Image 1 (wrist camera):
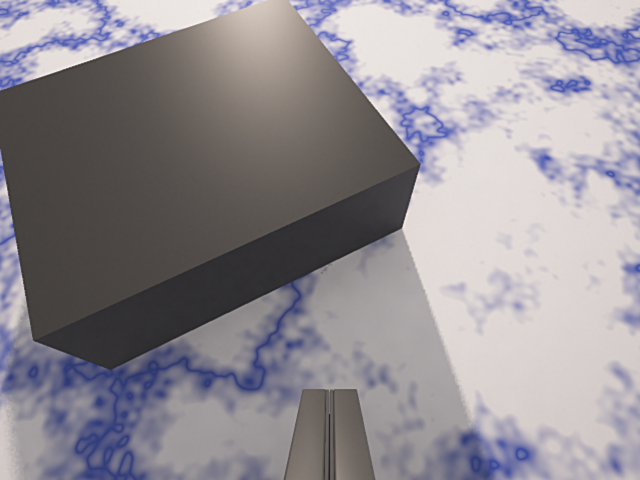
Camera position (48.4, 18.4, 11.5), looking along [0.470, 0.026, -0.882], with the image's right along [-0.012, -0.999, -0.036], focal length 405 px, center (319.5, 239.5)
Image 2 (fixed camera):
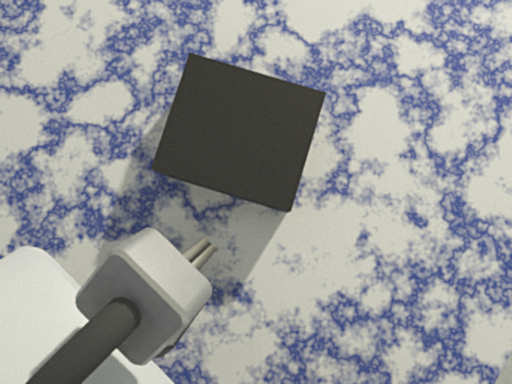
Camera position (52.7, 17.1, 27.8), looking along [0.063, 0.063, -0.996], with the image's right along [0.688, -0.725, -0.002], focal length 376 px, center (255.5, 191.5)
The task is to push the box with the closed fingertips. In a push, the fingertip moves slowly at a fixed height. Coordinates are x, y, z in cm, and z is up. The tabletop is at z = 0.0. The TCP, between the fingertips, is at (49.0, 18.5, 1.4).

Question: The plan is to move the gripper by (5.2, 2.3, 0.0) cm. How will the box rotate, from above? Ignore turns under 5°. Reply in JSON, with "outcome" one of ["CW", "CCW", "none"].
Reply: {"outcome": "none"}
